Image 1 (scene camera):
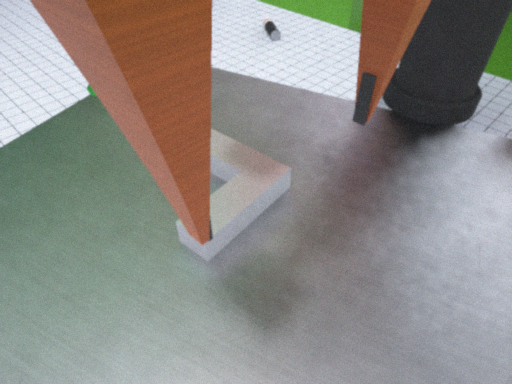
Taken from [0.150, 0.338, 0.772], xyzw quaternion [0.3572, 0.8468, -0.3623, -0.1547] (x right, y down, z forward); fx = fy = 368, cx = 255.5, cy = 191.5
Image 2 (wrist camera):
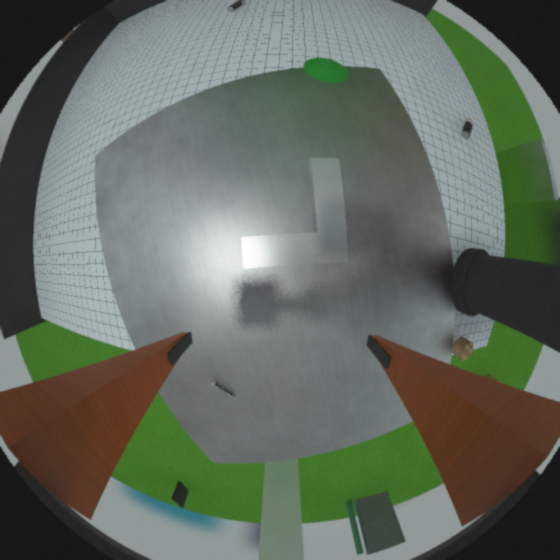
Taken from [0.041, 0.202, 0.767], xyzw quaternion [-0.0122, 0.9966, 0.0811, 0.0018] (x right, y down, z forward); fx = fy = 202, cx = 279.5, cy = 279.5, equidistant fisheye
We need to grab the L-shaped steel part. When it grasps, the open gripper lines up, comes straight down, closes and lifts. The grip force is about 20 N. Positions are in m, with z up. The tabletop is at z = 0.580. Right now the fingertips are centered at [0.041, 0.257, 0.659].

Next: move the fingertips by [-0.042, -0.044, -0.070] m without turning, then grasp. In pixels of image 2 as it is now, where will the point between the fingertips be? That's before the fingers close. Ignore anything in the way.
[327, 261]

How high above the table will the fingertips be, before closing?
0.009 m

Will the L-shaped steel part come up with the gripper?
No

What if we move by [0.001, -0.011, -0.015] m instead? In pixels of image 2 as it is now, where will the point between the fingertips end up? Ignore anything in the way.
[279, 316]

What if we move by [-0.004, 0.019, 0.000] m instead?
[284, 368]
